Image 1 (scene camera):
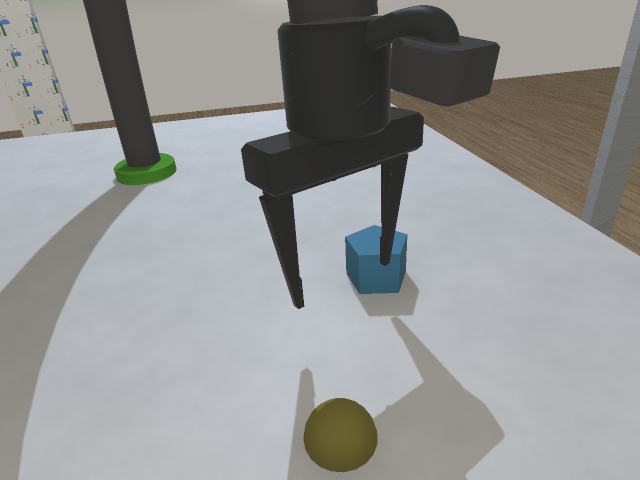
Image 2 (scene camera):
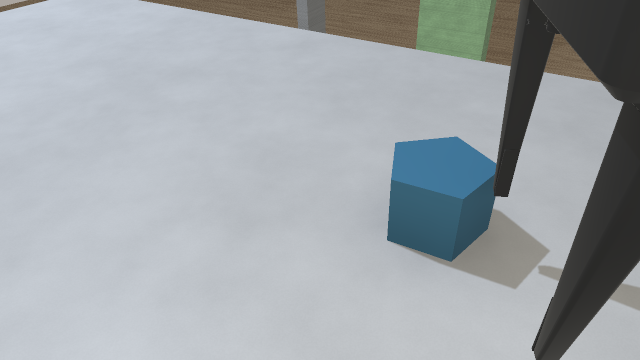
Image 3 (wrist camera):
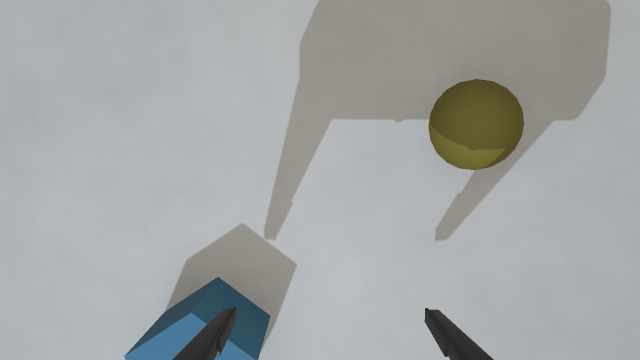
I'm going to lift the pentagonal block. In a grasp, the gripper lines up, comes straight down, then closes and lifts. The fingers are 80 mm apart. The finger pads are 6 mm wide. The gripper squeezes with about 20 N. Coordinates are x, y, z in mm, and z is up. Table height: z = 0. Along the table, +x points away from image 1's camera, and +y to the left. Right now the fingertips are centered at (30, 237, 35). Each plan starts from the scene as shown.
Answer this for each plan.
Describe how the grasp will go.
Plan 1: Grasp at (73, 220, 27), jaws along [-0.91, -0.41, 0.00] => It's held firmly, and lifts cleanly.
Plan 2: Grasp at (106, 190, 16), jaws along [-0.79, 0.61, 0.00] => A finger hits the pentagonal block on the way in.
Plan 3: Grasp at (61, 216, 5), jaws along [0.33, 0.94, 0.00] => A finger catches its edge, and pushes it aside.
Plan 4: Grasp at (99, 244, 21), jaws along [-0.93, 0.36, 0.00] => The fingers miss it, and close on air.
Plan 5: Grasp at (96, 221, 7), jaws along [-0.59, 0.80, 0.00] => It's held firmly, and lifts cleanly.
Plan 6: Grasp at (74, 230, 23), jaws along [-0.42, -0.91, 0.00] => A finger catches its edge, and pushes it aside.
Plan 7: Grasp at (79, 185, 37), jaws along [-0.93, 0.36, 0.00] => It's held firmly, and lifts cleanly.
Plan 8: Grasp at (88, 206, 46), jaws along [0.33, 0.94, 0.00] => The fingers miss it, and close on air.
